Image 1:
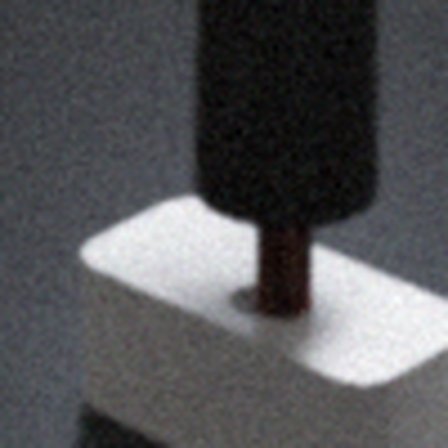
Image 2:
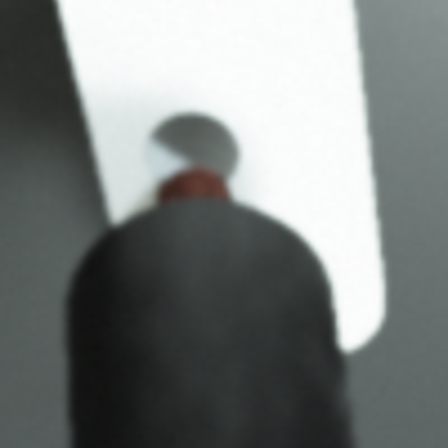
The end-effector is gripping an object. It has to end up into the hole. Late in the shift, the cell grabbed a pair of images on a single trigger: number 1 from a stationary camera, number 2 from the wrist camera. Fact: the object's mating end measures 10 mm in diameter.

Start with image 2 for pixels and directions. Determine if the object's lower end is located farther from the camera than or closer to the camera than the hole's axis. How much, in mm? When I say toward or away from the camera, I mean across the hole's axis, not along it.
Farther, 6 mm
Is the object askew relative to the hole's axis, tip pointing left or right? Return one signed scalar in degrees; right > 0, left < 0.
0
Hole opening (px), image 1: (261, 299)
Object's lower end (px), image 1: (283, 308)
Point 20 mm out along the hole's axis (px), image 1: (262, 194)
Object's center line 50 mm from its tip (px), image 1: (286, 38)
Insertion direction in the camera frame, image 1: [0.05, 0.90, 0.44]
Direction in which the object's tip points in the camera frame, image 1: [0.05, 0.90, 0.44]
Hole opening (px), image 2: (192, 154)
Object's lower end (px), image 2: (193, 200)
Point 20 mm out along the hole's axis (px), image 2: (200, 252)
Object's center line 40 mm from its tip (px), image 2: (210, 413)
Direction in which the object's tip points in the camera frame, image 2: [-0.09, -0.73, 0.68]
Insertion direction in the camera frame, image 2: [-0.09, -0.73, 0.68]
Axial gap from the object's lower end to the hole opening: 1 mm
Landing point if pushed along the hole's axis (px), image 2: (193, 196)
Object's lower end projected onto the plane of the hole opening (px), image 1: (283, 312)
